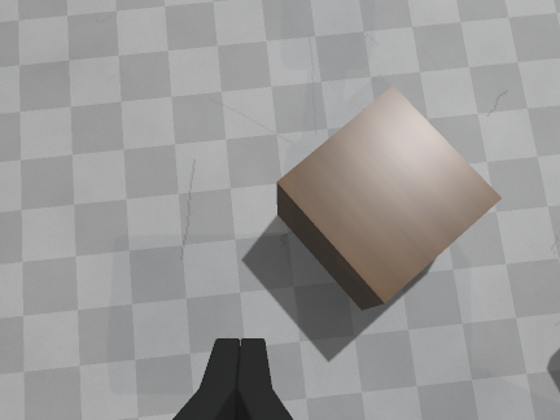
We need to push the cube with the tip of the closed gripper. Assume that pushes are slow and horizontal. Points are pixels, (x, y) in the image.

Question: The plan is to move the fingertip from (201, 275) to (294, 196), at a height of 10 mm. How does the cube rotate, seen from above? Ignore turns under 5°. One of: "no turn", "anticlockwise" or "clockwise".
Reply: clockwise
